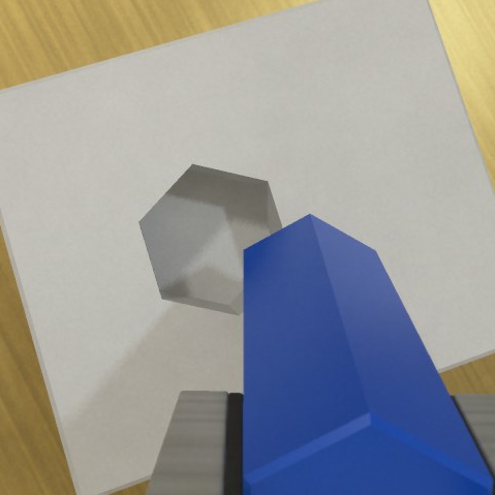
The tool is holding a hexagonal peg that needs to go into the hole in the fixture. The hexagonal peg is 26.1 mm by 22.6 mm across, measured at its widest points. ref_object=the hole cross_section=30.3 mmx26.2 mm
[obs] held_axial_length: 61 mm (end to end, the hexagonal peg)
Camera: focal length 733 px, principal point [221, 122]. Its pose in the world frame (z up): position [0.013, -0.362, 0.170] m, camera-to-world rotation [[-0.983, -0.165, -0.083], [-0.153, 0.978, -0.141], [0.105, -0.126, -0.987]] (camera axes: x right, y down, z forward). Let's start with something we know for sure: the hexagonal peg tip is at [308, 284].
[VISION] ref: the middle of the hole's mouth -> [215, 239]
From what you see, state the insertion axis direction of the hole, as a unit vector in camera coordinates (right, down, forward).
[-0.10, 0.13, 0.99]
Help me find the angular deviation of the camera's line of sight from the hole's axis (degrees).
6
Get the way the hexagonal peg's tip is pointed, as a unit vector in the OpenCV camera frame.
[0.03, -0.17, 0.98]
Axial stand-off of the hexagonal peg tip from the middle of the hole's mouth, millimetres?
Unclear from nearly end-on: about 5 to 20 mm. A look from the side would help.
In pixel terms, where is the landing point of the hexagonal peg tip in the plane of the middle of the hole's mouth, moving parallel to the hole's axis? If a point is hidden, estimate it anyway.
[292, 277]
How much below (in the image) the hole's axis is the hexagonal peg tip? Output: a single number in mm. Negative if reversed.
7.4
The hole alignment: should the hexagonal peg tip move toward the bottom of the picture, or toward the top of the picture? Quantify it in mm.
7.4 mm up
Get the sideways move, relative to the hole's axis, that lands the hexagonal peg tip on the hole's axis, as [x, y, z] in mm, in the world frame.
[15.8, -5.1, 0.0]
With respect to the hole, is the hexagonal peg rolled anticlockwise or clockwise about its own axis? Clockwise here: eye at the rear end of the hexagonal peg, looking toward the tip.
Clockwise
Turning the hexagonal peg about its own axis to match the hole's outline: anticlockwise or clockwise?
Anticlockwise
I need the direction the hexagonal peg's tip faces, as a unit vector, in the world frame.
[-0.08, -0.31, -0.95]
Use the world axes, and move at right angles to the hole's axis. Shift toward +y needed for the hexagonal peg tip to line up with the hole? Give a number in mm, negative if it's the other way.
-5.1
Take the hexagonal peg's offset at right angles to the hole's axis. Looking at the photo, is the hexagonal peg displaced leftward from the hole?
No
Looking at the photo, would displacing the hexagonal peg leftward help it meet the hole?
Yes
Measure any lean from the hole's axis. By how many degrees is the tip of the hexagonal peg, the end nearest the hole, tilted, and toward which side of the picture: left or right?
8° to the right
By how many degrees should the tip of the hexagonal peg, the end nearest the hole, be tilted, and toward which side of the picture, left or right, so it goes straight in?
8° to the left
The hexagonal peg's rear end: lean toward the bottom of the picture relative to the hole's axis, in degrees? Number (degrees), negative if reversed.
17
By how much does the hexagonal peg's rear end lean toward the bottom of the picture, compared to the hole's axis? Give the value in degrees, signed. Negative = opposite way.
17
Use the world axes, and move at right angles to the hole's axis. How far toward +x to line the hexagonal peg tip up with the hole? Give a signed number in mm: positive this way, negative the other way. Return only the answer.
15.8
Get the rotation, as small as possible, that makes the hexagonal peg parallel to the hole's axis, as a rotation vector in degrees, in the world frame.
[18, -5, 0]
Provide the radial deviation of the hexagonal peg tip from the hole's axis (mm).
16.6
